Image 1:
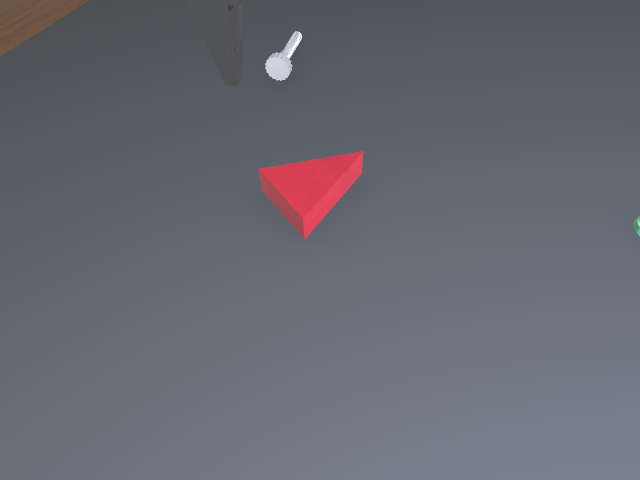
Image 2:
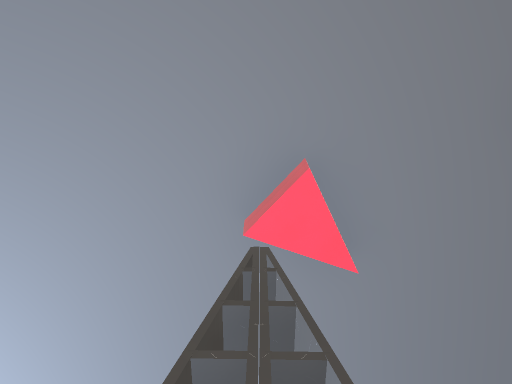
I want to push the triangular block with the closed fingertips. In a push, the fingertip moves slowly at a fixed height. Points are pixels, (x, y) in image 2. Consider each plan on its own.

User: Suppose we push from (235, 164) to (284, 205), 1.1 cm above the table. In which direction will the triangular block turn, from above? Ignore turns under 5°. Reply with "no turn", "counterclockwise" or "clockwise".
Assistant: no turn

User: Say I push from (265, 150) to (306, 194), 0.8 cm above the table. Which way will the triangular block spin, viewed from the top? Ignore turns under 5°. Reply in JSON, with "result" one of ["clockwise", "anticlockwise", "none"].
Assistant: {"result": "clockwise"}

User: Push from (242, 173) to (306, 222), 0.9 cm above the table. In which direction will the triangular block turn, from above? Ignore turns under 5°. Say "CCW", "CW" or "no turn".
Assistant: no turn

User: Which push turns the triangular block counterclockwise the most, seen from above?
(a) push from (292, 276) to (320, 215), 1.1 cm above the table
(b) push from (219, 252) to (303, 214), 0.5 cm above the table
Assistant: (a)
